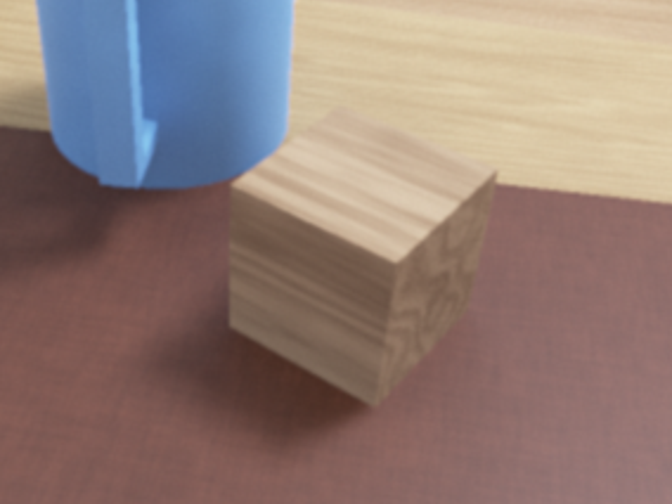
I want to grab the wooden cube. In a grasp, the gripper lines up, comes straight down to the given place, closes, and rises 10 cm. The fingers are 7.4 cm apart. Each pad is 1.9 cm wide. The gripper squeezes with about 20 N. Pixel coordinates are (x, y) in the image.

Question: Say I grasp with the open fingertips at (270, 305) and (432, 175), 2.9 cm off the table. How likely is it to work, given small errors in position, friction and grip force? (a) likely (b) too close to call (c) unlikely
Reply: a
